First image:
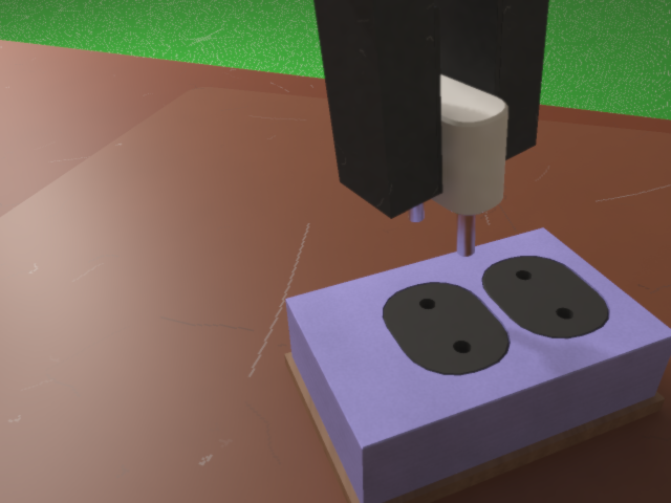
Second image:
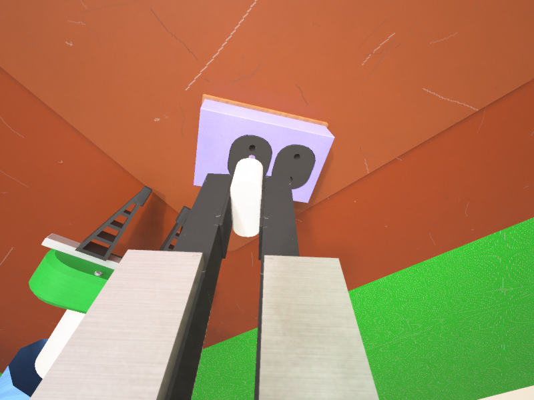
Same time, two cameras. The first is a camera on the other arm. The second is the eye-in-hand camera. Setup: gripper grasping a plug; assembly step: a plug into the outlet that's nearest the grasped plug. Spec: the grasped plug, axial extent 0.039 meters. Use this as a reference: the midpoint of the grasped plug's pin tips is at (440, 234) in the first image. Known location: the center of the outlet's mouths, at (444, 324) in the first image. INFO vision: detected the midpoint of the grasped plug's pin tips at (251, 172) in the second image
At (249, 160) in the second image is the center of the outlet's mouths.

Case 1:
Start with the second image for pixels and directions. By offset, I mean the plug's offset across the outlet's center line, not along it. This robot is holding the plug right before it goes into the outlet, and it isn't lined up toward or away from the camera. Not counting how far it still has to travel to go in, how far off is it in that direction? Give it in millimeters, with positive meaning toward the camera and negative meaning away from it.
+5 mm
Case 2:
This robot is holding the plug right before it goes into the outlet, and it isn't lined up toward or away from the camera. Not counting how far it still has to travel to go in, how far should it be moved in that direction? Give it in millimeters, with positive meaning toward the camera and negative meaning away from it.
-5 mm
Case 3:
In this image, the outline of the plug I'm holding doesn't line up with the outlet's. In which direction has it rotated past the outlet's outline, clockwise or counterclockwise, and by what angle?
Counterclockwise, 11.6°.
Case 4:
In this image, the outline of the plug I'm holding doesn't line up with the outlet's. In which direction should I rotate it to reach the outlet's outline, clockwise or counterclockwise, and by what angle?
Clockwise, 11.6°.
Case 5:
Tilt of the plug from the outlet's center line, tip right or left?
right
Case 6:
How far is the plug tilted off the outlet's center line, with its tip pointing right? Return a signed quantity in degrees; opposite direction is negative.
6.0
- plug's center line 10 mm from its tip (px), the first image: (439, 202)
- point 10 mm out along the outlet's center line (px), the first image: (446, 296)
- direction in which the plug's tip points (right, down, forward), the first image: [0.13, 0.77, 0.62]
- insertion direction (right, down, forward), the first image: [0.04, 0.81, 0.58]
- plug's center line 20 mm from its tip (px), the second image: (249, 189)
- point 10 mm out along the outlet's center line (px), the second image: (250, 166)
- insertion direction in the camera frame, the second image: [-0.08, -0.57, 0.82]
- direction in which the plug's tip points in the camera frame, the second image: [0.02, -0.57, 0.82]
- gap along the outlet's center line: 27 mm
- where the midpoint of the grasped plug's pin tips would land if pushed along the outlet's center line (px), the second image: (250, 154)
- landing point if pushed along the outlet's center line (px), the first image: (434, 313)
